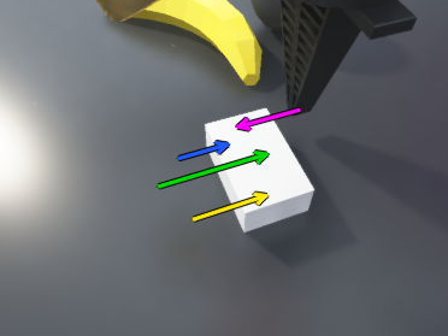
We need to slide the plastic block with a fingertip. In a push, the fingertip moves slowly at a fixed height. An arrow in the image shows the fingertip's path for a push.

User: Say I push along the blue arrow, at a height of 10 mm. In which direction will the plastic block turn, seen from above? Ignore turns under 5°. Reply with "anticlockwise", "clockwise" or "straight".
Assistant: clockwise
